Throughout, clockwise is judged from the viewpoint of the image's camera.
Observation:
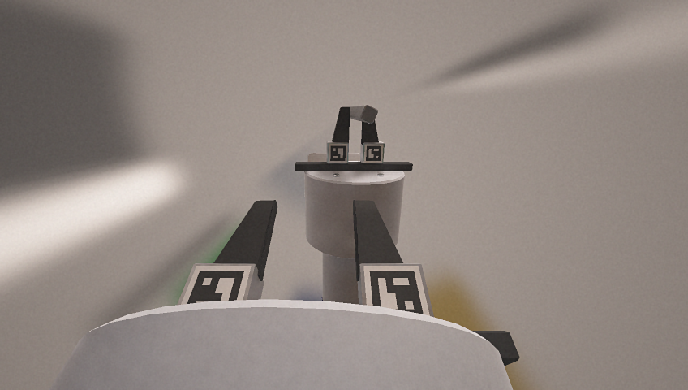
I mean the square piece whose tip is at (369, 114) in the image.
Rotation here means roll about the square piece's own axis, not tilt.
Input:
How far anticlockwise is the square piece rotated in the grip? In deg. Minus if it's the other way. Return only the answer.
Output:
-23
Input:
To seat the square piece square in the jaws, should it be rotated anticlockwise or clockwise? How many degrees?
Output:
Anticlockwise, 23 degrees
